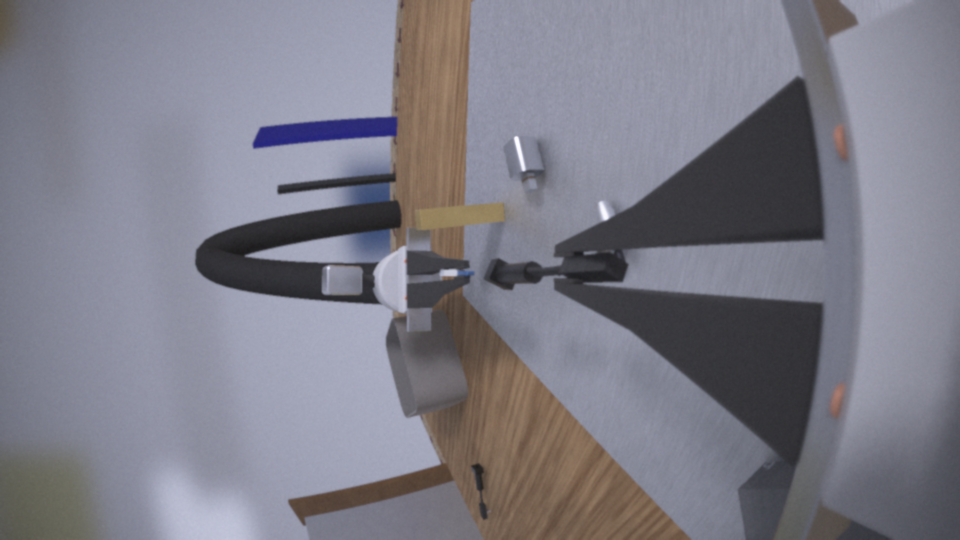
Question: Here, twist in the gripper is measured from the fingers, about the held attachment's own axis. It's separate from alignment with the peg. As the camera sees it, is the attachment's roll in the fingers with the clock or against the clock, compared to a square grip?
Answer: with the clock

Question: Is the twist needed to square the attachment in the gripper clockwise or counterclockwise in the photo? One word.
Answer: counterclockwise

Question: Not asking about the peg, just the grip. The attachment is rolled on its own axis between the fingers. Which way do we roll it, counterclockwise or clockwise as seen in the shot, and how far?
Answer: Counterclockwise, 25°

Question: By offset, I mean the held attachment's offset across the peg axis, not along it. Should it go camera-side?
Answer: Yes.

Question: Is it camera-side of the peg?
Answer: No.

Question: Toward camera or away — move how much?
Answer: 4.1 mm toward the camera.

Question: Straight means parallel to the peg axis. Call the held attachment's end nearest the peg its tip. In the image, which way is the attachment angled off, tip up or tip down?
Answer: Tip down

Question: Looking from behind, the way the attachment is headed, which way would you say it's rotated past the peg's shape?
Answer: Clockwise.

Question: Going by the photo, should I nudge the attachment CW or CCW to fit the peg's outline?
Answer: Nudge it 25° CCW.
